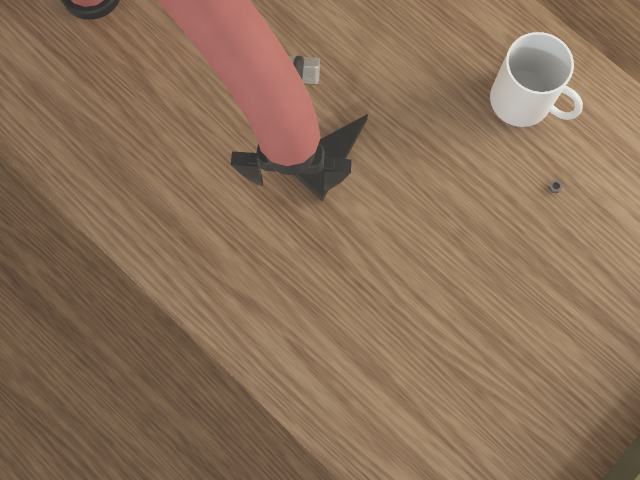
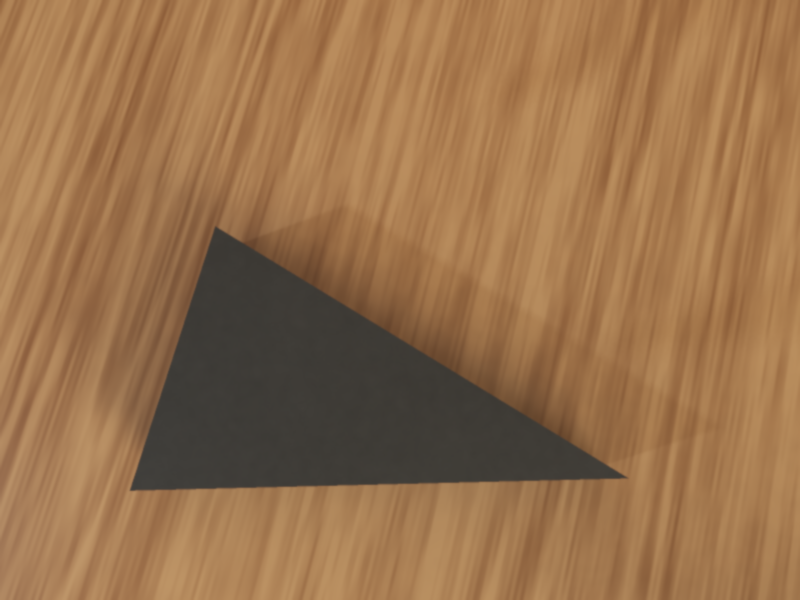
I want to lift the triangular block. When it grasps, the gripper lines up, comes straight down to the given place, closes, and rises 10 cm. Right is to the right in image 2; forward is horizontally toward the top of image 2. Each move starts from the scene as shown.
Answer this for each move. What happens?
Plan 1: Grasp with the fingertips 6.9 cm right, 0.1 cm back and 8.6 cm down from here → A finger hits the triangular block on the way in.
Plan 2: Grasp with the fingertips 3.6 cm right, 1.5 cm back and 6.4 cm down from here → The fingers miss it, and close on air.
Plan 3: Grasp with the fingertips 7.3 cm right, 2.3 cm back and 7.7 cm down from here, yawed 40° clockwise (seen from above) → A finger hits the triangular block on the way in.
